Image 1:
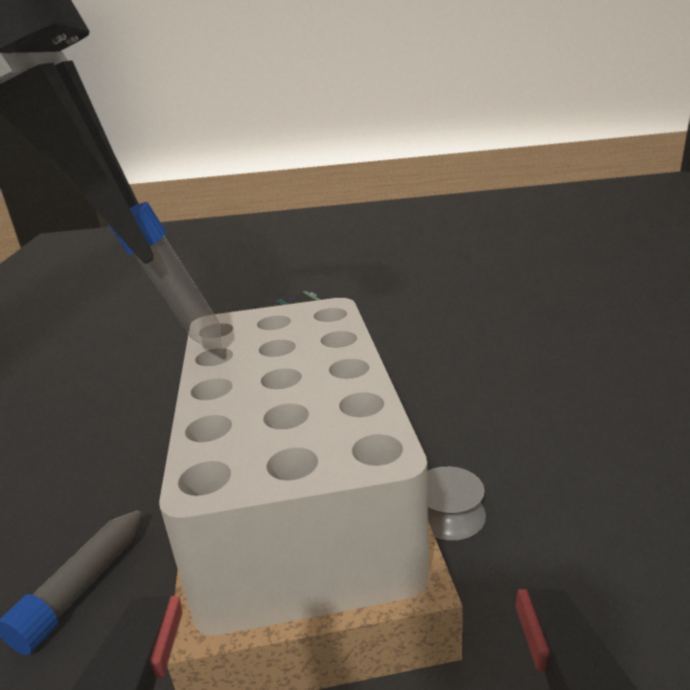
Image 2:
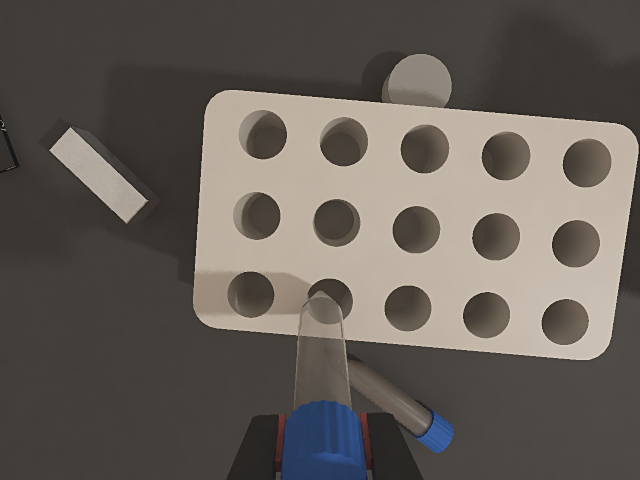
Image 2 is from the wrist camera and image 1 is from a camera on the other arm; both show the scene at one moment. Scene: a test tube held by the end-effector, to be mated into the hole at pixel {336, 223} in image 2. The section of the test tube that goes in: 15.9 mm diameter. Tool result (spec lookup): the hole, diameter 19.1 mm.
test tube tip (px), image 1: (219, 351)
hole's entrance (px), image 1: (277, 347)
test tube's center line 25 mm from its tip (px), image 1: (193, 312)
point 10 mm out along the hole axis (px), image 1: (274, 330)
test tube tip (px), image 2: (320, 294)
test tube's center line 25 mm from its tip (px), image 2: (321, 333)
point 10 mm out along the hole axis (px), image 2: (337, 224)
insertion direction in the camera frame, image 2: [0.01, -0.08, 1.00]
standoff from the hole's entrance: 0.8 mm
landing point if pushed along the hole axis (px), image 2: (320, 294)
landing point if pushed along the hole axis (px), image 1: (219, 352)
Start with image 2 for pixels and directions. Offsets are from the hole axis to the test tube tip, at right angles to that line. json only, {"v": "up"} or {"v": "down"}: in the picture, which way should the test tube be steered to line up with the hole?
{"v": "up"}
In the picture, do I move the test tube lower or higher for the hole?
Move it higher in the picture.
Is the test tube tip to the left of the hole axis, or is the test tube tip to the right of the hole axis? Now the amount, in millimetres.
6.4 mm left
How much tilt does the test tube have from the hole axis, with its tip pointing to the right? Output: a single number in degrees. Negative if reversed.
-1
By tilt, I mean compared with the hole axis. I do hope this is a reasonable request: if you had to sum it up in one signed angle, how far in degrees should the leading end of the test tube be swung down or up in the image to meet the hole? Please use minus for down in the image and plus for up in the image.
-20°
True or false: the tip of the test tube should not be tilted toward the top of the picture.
True
